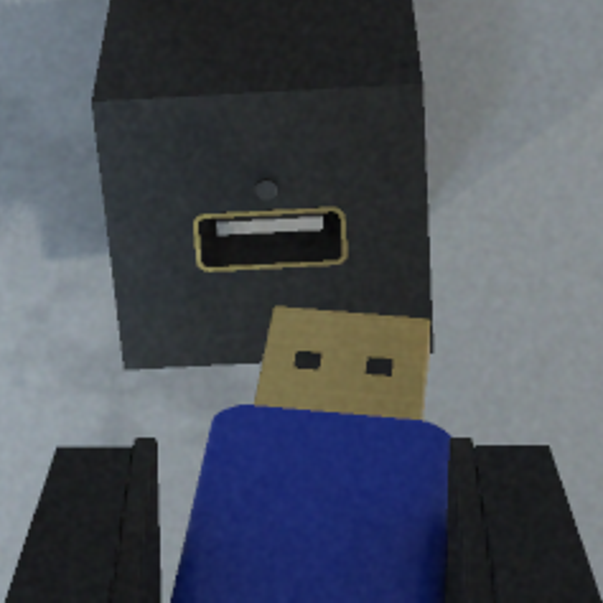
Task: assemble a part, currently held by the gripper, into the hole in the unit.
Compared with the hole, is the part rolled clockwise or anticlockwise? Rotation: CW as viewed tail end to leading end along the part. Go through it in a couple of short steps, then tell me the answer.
Across its leading end, its midline runs from [273, 326] to [430, 339]
Matched to the hole, that would run from [274, 329] to [430, 335]
So it's rolled about 3° clockwise
So: Clockwise
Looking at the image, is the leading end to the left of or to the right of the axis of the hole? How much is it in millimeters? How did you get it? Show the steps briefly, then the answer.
Leading end at [351, 332], hole at [270, 239]
Gap along the axis ≈ 25.5 mm
Pushed straight in, it lands at [343, 156]
Its miss has a component of 73.9 px to the right
Scale that way ≈ 11.2 px/mm
Offset = 73.9 / 11.2 = 6.6 mm
So: 6.6 mm right
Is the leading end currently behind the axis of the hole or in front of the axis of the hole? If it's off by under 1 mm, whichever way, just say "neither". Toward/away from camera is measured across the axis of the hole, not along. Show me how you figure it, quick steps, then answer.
Leading end at [351, 332], hole at [270, 239]
Gap along the axis ≈ 25.5 mm
Pushed straight in, it lands at [343, 156]
Its miss has a component of 81.9 px toward the viewer
Scale that way ≈ 9.51 px/mm
Offset = 81.9 / 9.51 = 8.6 mm
So: In front
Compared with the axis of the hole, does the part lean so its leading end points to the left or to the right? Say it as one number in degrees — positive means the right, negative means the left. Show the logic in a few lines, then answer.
Leading end at [351, 332]
20 mm back along its center line: [320, 537]
If it were straight, that would be at [360, 515]
The difference has a component of 40.7 px to the left
At about 14.87 px/mm, that's 40.7 / 14.87 = 2.7 mm
Its tail end leans asin(2.7 / 20) = 8° that way, so its leading end points to the right
So: 8
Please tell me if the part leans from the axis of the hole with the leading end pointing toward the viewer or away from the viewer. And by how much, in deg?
6 degrees toward
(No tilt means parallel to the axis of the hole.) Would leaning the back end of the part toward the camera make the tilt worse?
No
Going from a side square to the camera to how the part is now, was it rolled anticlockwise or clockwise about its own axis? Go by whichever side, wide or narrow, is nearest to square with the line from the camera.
Anticlockwise
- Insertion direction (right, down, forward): [-0.01, -0.42, 0.91]
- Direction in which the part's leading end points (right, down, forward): [0.13, -0.51, 0.85]
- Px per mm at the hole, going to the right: 11.1
